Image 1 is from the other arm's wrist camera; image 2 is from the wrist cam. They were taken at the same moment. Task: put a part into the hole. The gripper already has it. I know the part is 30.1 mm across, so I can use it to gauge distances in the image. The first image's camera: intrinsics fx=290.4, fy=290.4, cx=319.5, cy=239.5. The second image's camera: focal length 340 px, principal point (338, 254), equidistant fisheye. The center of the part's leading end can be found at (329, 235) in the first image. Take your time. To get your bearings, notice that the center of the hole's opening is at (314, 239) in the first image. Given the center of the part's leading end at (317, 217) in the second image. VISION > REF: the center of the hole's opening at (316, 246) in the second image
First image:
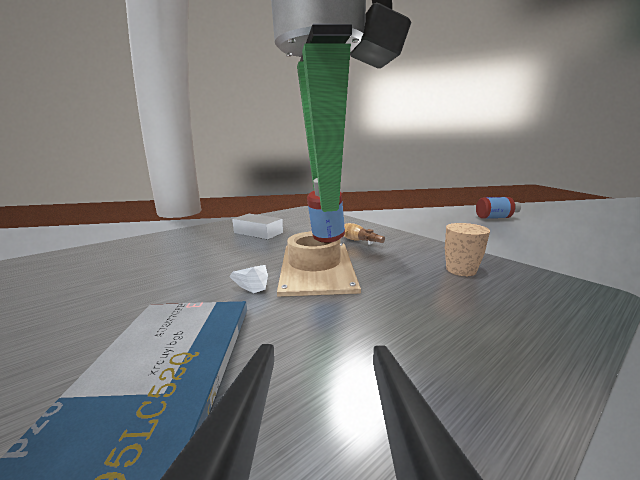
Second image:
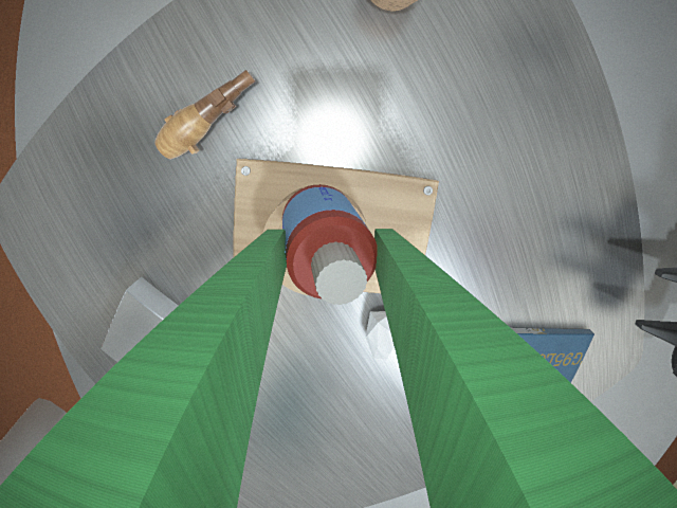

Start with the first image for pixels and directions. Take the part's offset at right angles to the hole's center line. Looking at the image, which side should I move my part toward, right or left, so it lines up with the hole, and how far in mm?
Left, 14 mm

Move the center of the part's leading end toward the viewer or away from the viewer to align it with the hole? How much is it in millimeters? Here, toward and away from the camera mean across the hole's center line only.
toward, 1 mm

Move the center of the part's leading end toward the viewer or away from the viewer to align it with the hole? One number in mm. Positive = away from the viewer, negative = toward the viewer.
-1

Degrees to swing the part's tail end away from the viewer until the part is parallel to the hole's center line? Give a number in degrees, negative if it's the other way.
+11

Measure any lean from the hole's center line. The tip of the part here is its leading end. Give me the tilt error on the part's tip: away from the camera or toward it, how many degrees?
Away from the camera, 11°

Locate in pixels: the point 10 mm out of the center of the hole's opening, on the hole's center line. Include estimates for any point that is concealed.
(313, 229)

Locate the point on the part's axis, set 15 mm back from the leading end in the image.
(327, 221)

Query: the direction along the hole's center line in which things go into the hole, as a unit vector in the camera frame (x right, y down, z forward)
[0.02, 0.94, 0.33]

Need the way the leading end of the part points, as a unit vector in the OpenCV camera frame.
[0.12, 0.86, 0.49]

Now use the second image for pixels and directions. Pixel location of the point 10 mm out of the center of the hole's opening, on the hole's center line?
(315, 253)

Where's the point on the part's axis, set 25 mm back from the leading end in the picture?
(326, 241)

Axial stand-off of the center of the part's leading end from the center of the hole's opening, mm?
3 mm

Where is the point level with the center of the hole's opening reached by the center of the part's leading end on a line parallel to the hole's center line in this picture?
(317, 215)

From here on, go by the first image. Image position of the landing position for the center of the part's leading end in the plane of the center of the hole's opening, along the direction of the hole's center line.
(329, 238)

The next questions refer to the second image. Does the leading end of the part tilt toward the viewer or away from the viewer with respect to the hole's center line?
toward

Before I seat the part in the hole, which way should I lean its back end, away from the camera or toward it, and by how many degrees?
Toward the camera, by 6 degrees.
